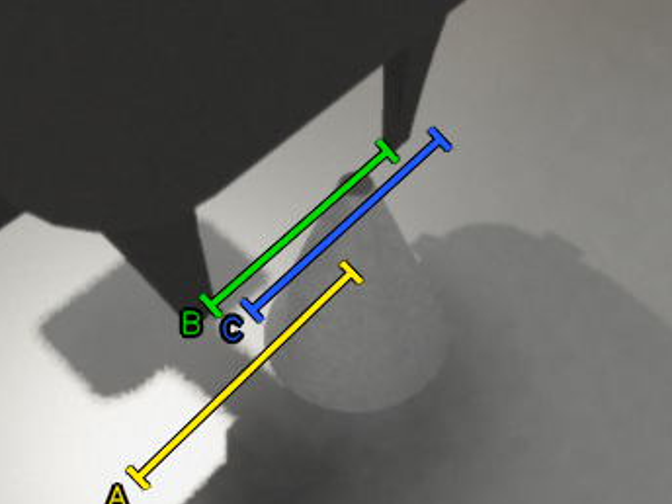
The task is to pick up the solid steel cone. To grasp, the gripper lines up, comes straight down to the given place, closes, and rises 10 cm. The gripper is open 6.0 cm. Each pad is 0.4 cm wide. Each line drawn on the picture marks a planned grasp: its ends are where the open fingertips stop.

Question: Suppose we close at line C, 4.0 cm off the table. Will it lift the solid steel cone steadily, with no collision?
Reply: Yes
